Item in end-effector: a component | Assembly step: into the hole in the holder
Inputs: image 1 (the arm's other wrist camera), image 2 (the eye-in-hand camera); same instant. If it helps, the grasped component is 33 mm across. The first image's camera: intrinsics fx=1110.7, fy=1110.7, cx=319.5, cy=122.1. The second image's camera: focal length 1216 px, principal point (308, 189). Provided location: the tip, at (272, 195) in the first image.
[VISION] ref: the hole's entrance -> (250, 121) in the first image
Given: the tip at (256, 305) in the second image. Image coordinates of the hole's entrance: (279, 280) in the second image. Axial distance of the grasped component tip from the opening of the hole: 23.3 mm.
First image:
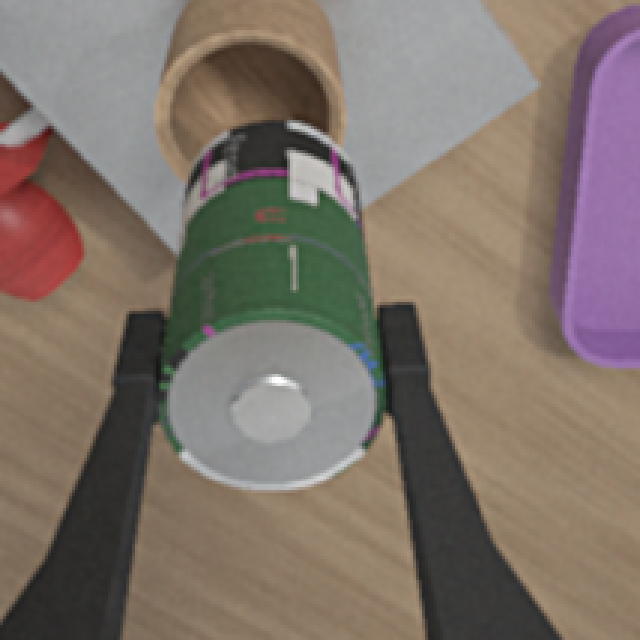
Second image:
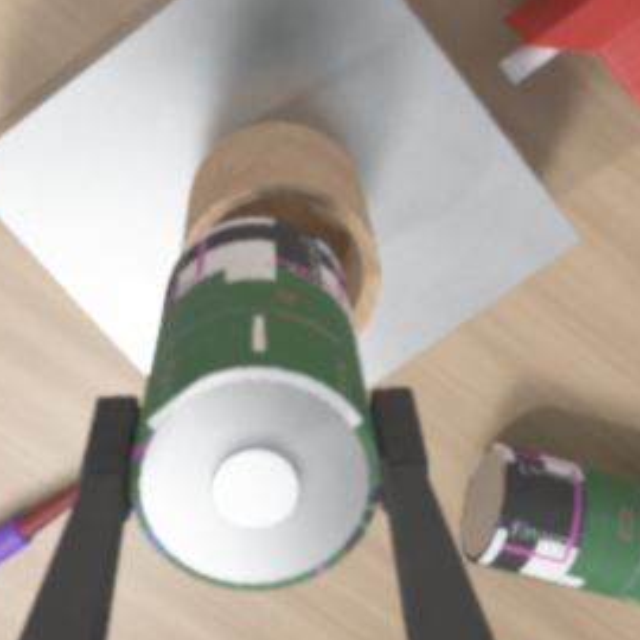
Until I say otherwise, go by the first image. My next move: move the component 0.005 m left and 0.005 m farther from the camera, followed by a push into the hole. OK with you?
No. That move goes the wrong way. Swing the component's back end 3° closer to the camera, pivoting on its tip. Shift the component 0.005 m left and 0.005 m closer to the camera. Then guide it straight in.
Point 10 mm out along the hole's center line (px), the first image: (249, 141)
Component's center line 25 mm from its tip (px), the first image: (272, 267)
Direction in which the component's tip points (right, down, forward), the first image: [-0.04, -0.44, 0.90]
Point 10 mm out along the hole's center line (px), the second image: (280, 301)
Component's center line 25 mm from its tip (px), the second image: (255, 365)
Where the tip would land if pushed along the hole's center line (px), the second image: (256, 254)
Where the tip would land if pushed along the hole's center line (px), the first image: (272, 145)
